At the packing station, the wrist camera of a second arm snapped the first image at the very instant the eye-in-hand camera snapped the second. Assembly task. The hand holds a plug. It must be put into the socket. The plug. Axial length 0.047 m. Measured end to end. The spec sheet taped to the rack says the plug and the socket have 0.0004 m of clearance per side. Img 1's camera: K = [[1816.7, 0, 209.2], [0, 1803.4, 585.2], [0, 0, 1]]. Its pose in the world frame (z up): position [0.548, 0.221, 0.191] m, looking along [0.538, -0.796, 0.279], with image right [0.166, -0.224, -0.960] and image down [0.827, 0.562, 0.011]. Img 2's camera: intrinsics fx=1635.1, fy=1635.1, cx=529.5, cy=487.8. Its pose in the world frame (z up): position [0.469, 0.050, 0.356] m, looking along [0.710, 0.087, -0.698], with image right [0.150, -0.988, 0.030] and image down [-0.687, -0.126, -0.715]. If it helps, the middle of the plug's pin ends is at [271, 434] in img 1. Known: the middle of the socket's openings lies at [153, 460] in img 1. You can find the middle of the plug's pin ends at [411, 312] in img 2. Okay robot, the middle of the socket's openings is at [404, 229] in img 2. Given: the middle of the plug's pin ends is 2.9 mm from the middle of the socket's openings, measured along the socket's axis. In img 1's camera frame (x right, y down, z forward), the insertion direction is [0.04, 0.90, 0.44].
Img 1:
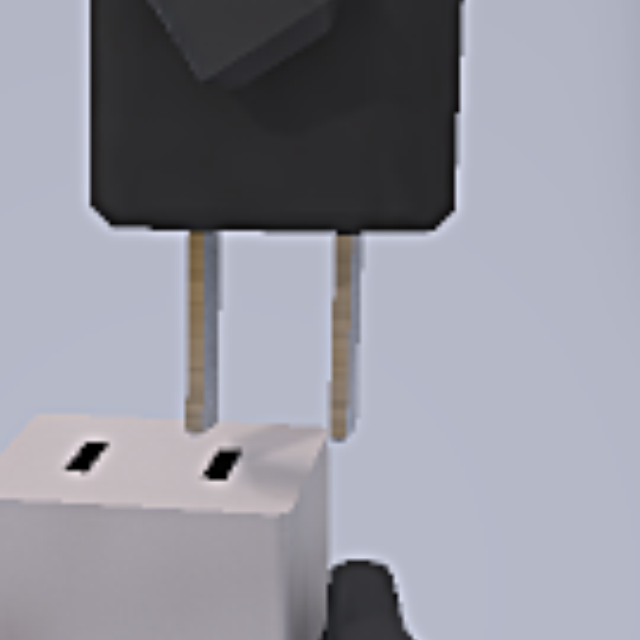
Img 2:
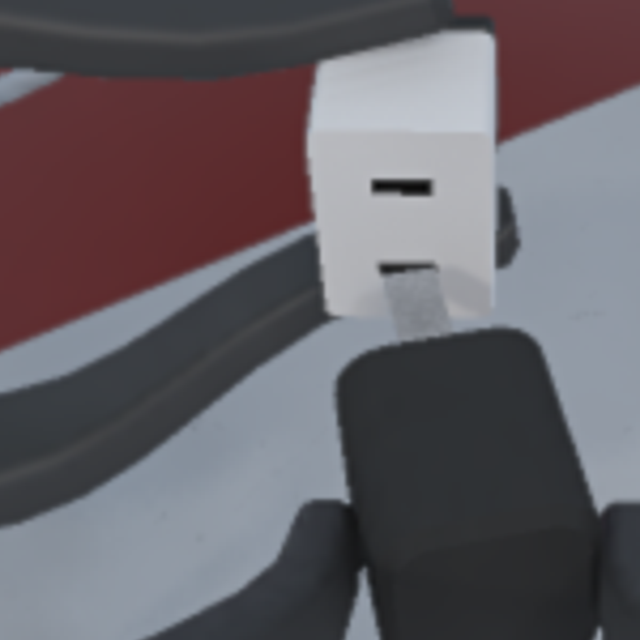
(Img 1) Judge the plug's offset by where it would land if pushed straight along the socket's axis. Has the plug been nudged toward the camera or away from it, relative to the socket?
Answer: Toward it

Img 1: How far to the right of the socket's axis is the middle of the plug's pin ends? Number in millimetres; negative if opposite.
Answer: 10.6

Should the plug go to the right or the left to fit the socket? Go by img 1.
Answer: It should go to the left.

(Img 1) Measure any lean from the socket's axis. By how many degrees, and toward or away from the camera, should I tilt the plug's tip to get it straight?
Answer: 13 degrees, away from the camera.

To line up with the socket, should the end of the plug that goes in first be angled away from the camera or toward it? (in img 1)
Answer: away

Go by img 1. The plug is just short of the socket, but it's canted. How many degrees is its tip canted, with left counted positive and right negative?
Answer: +3°

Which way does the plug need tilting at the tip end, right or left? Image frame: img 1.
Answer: Right
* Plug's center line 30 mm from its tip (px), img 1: [279, 86]
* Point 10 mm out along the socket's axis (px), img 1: [148, 355]
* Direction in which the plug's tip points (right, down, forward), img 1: [-0.01, 0.98, 0.22]
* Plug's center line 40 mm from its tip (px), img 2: [480, 563]
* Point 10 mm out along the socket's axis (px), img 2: [400, 287]
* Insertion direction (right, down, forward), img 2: [0.00, -0.76, 0.65]
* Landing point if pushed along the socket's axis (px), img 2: [412, 296]
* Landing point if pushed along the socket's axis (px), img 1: [272, 464]

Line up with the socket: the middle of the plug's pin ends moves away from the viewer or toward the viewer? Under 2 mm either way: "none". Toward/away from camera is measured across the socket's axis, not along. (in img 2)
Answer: Toward
